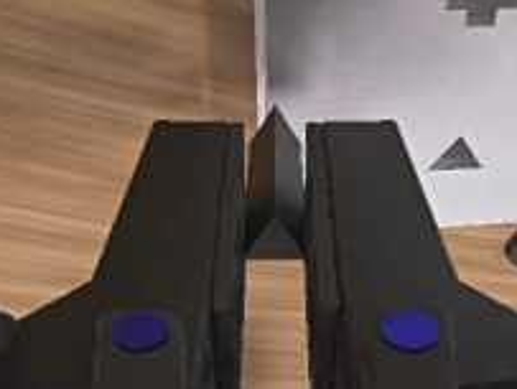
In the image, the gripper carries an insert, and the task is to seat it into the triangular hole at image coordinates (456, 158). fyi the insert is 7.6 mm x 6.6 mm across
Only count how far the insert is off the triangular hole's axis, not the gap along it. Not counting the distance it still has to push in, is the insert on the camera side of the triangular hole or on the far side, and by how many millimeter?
On the camera side, 15.4 mm.
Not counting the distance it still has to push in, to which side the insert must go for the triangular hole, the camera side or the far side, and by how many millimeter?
To the far side, 15.4 mm.
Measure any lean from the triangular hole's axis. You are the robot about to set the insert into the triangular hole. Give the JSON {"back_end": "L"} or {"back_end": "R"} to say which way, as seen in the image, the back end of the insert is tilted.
{"back_end": "R"}
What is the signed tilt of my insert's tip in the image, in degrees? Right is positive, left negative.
-2°
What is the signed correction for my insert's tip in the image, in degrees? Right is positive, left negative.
2°
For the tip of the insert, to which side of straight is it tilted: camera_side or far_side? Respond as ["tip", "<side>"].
["tip", "far_side"]
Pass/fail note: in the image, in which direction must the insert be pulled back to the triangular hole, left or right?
Right
